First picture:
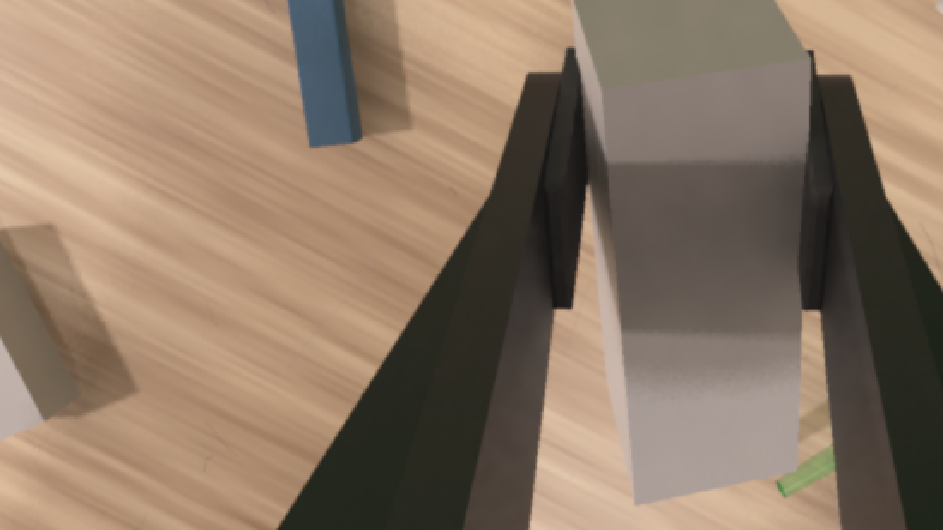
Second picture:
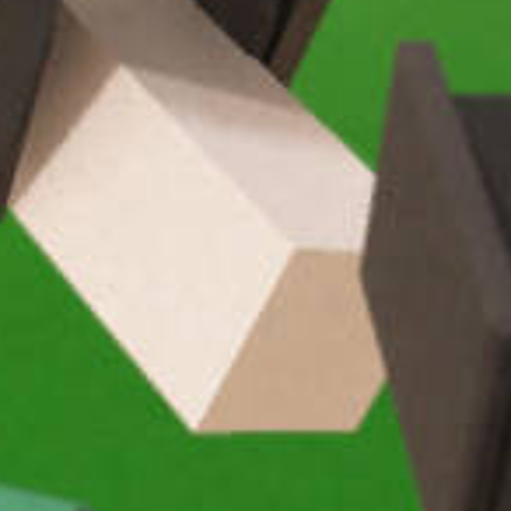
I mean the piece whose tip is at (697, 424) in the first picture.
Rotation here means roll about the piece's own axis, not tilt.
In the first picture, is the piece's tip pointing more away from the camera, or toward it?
Away
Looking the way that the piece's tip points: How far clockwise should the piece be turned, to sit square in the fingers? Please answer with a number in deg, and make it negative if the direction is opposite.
13
